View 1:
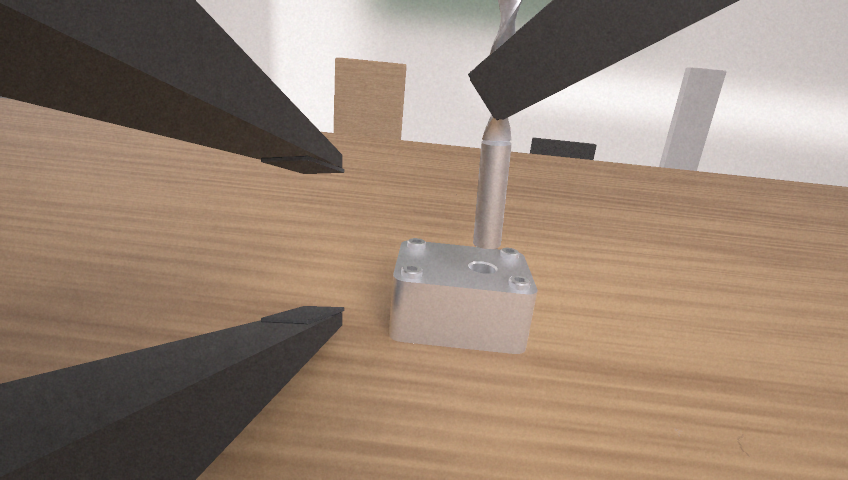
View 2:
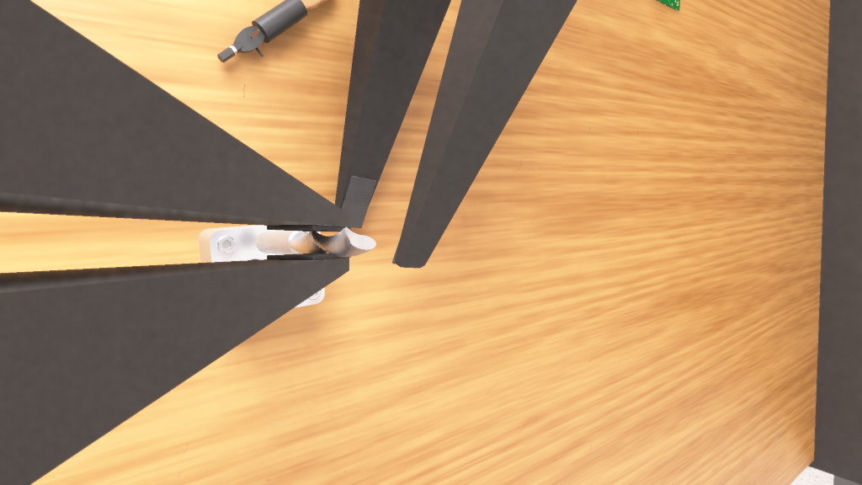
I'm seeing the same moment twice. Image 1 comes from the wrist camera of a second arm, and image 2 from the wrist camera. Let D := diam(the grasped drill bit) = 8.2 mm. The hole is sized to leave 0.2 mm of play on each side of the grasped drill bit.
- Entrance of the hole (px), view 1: (482, 267)
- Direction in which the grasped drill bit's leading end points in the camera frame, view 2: [-0.63, 0.00, 0.77]
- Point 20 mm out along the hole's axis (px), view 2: (271, 275)
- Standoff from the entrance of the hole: 11.9 mm
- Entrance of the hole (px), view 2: (255, 269)
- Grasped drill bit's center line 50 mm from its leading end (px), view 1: (503, 66)
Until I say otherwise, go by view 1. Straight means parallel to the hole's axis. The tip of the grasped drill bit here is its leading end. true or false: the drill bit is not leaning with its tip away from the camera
false
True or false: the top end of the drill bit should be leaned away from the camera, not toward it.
True
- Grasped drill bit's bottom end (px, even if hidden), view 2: (265, 242)
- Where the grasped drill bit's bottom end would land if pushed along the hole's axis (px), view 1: (481, 281)
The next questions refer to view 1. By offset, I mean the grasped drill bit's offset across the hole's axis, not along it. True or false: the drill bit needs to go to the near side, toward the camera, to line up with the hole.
False
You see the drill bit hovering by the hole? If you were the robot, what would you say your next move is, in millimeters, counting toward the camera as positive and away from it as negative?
-11.5 mm
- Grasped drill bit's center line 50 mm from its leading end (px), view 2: (327, 242)
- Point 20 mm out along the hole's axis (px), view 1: (491, 209)
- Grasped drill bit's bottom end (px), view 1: (486, 245)
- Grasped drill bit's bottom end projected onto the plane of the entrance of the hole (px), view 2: (256, 240)
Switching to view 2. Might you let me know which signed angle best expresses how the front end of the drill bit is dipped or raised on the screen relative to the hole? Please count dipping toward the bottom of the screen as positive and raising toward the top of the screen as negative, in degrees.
+3°
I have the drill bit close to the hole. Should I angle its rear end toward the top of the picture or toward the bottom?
Bottom
